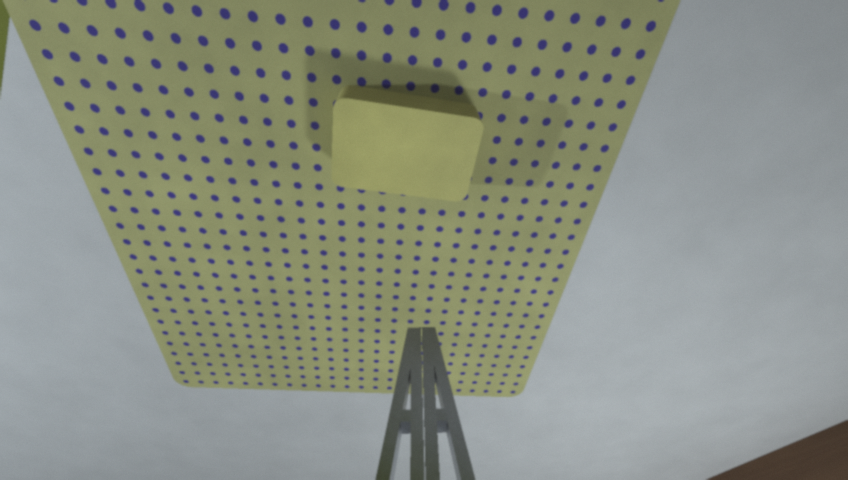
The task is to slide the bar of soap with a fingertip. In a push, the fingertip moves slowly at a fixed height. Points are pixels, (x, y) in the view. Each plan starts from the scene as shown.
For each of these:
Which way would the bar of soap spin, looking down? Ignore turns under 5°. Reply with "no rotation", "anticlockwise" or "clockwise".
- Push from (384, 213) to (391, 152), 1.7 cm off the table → clockwise
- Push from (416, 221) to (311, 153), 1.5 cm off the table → clockwise
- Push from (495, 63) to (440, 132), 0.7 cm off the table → clockwise
